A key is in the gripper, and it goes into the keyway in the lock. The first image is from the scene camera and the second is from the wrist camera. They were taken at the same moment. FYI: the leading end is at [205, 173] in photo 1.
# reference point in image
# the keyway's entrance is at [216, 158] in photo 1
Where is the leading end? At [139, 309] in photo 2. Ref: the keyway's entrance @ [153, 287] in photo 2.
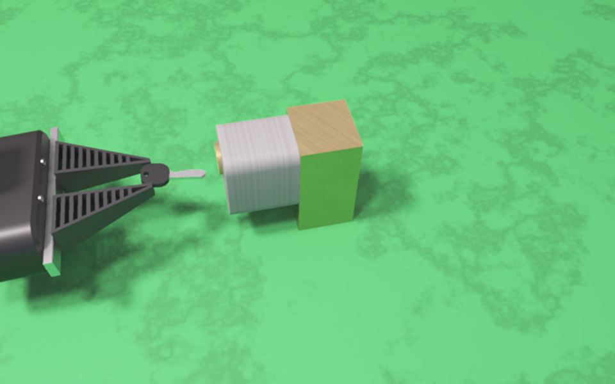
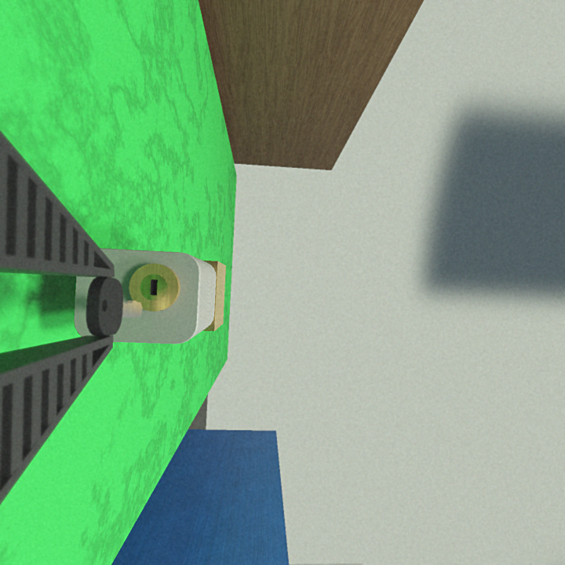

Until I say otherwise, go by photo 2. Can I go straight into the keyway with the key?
No. Swing the key's tail end 5° toward the bottom of the picture and 5° to the far side, pivoting on its leading end. Roll it 2° clockwise, as seen from its tail end. Shift the key 10.0 mm toward the top of the picture and 4.1 mm to the near side. Then slide it straight in.

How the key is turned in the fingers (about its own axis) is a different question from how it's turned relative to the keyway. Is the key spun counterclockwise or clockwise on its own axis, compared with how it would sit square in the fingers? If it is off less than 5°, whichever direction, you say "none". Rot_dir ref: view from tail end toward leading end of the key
none

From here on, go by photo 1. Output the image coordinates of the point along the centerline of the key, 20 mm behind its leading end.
[177, 174]

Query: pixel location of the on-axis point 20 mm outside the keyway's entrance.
[189, 162]

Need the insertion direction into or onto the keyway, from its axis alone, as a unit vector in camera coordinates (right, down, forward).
[0.97, -0.16, 0.16]

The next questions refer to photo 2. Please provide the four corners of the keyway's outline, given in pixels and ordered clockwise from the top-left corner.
[150, 279], [157, 279], [156, 295], [150, 295]

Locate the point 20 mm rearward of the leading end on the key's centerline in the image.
[122, 307]

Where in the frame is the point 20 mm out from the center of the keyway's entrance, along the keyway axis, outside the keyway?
[137, 287]

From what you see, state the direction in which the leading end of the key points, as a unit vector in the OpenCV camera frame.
[-0.14, 0.12, 0.98]

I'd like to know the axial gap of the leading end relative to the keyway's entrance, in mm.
9.9 mm

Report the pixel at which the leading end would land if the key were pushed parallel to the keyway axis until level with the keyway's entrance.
[147, 308]

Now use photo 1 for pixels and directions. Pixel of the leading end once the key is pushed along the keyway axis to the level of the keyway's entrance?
[219, 171]
